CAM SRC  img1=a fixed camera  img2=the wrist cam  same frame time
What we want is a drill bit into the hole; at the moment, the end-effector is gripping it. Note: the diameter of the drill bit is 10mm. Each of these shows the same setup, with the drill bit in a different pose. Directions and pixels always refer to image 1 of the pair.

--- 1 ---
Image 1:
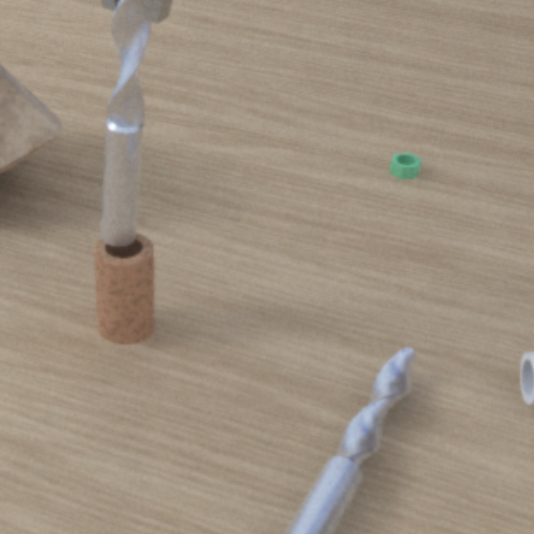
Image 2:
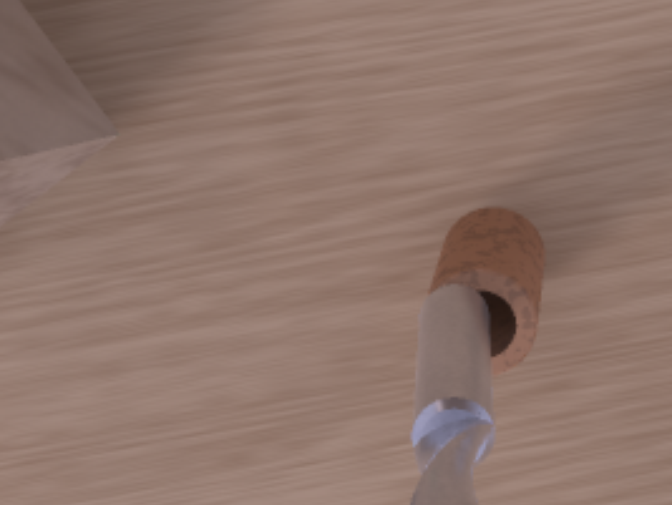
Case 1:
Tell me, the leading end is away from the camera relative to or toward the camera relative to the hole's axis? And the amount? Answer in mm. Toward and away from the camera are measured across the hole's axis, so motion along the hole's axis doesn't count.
Away, 4 mm
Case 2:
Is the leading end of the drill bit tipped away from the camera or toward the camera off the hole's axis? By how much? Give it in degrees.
Away, 3°
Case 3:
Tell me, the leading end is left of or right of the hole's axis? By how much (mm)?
Left, 2 mm
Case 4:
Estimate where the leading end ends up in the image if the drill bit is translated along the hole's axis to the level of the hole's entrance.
(117, 240)

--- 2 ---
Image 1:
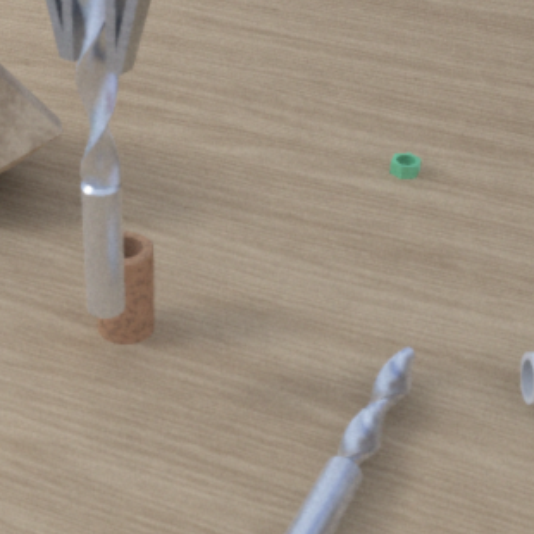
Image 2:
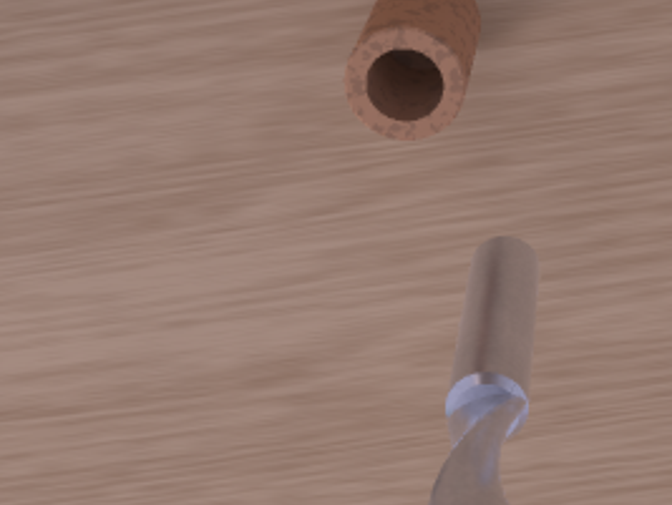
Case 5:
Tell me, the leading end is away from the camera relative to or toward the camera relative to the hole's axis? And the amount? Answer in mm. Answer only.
Toward, 30 mm
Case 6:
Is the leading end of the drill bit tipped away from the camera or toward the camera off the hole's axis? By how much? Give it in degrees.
0°
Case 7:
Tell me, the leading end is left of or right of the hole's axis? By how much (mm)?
Left, 5 mm
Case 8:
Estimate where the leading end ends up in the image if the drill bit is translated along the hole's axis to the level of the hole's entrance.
(106, 312)

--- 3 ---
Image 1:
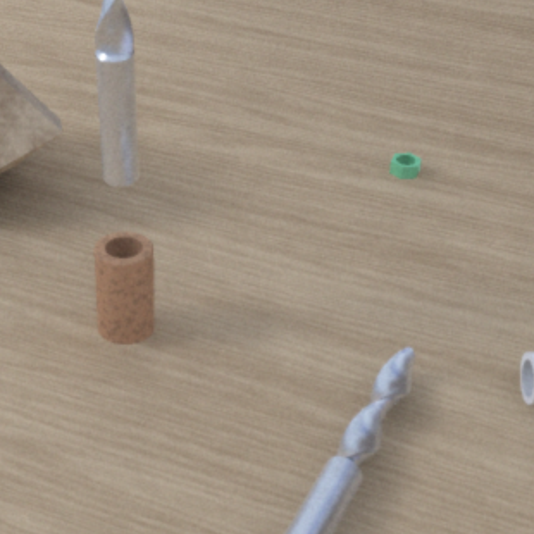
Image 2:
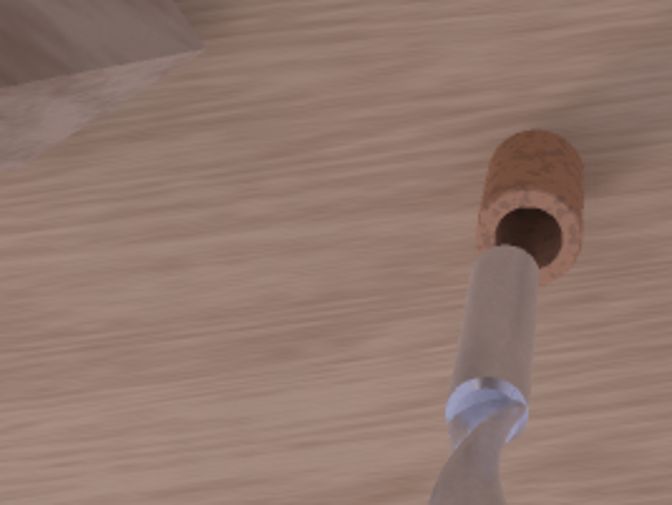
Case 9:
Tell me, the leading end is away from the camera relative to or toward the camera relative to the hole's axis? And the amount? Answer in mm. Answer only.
Away, 4 mm
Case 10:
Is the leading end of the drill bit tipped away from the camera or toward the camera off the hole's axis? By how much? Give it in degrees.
Away, 1°
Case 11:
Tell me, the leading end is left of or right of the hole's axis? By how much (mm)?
0 mm
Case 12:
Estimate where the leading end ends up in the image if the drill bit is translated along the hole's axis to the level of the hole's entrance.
(122, 239)

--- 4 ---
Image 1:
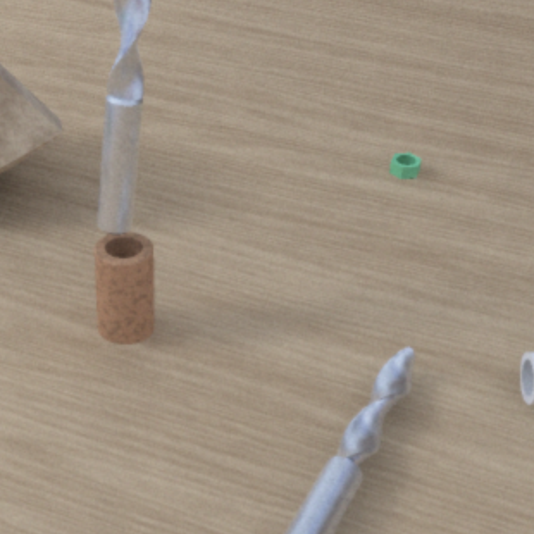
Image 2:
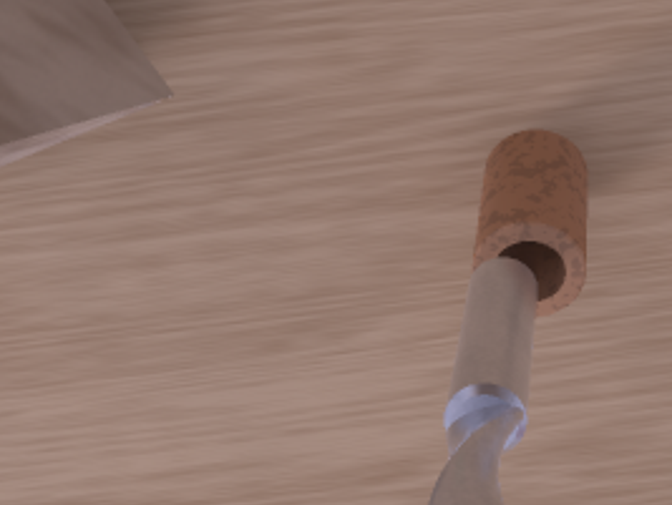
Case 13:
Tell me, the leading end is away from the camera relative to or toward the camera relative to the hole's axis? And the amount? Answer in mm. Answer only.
Away, 3 mm
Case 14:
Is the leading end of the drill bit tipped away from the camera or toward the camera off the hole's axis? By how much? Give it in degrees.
Toward, 8°
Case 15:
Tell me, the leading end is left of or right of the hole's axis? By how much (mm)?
Left, 2 mm
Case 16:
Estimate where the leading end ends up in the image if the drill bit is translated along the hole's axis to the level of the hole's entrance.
(114, 242)

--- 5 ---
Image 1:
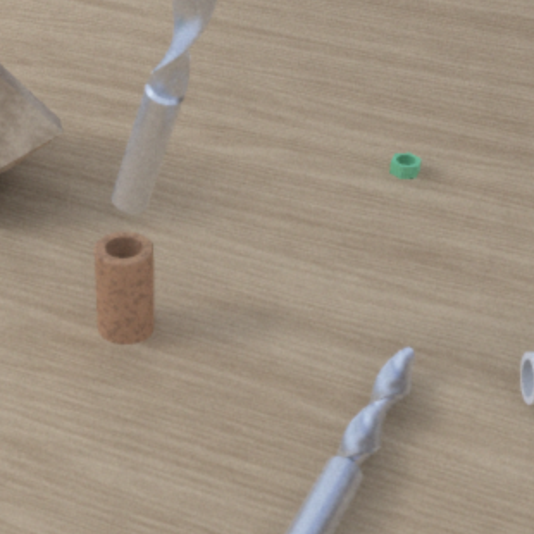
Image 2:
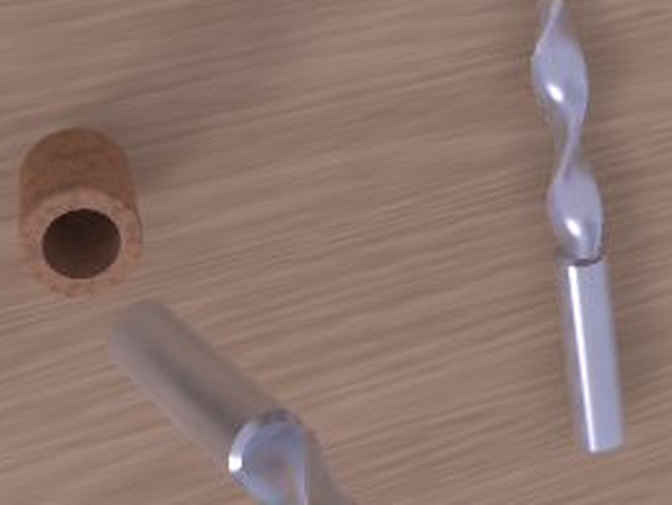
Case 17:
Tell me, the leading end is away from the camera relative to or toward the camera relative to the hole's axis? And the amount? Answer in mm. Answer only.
Toward, 8 mm
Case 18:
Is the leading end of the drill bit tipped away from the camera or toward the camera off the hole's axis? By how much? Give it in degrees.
Away, 11°
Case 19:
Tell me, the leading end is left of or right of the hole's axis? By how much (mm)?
Right, 2 mm
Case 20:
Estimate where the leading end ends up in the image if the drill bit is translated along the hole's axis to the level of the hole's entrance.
(130, 264)
